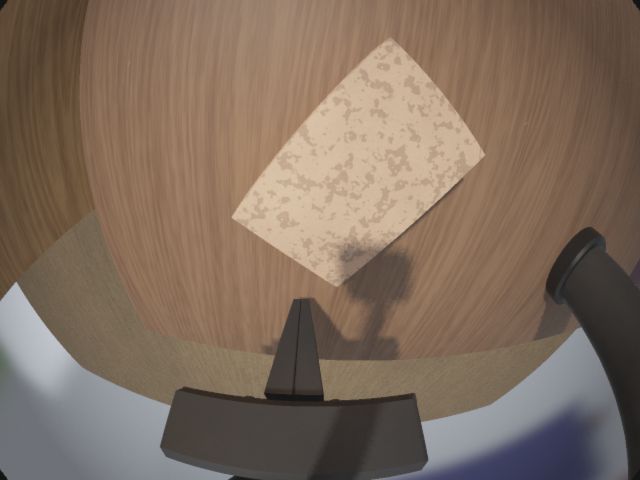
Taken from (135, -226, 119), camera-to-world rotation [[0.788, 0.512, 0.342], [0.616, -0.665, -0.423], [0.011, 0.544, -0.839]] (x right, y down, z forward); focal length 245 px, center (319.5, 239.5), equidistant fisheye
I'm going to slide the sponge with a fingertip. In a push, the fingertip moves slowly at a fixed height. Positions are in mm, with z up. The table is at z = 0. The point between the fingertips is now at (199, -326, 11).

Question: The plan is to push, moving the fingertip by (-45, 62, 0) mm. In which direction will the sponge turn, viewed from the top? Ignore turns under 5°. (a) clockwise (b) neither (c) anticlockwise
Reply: a

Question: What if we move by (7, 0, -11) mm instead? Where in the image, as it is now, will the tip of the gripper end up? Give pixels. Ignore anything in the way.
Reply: (310, 295)

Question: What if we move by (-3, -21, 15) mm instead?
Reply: (278, 333)
